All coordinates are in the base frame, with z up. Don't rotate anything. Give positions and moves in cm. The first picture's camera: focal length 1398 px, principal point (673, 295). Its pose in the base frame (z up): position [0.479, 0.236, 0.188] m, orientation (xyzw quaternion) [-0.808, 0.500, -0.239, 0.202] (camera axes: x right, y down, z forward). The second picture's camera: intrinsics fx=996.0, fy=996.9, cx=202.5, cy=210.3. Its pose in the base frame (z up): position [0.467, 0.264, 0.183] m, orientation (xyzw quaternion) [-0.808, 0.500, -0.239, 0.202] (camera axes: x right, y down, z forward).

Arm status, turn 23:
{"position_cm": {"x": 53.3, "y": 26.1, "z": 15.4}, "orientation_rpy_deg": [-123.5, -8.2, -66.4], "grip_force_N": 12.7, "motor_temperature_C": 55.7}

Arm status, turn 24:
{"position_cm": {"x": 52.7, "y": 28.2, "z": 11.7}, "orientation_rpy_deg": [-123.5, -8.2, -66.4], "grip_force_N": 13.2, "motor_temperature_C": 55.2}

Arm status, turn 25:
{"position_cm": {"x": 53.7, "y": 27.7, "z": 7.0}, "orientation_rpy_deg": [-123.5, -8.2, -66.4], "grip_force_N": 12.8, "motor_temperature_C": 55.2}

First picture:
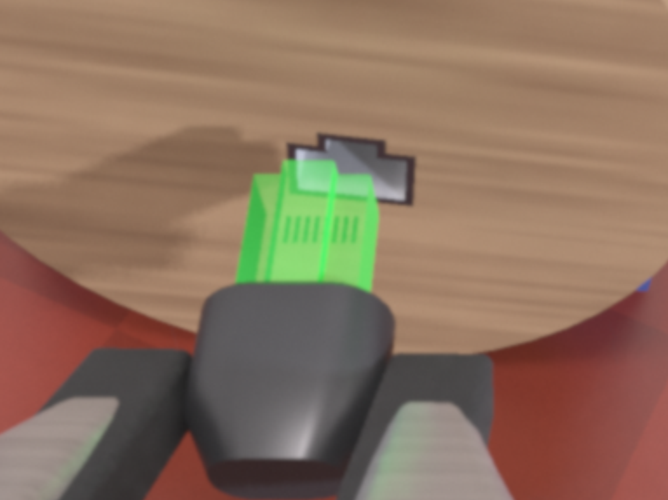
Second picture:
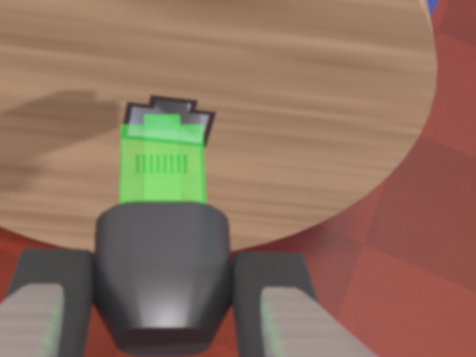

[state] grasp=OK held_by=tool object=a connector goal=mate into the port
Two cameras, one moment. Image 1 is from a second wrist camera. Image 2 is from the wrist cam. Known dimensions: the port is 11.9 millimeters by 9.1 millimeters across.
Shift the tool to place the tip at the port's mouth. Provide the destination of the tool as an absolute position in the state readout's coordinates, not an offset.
{"x": 54.7, "y": 27.9, "z": 6.1}
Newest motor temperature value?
55.2 C
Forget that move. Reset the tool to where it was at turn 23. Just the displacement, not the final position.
{"x": -0.4, "y": -1.6, "z": 8.4}
